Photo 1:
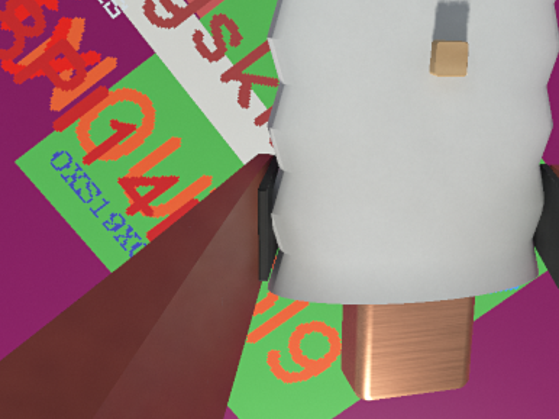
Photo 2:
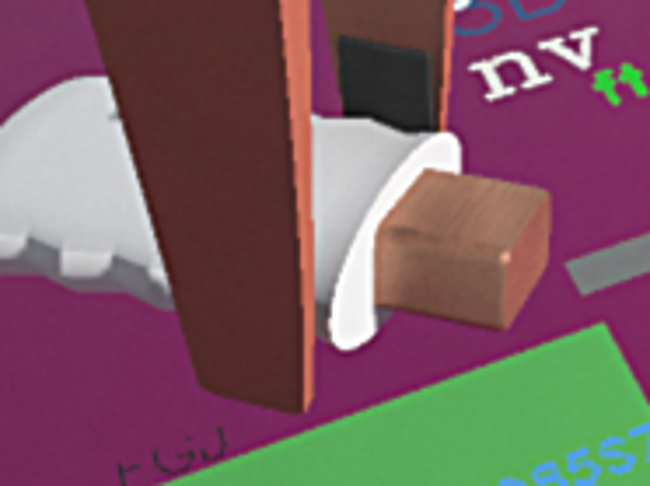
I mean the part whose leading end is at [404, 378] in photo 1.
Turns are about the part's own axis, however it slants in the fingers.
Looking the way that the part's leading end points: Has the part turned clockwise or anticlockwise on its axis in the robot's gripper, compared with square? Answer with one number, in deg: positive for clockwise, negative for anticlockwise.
-17
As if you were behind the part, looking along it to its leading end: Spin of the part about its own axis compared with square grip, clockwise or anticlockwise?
Anticlockwise
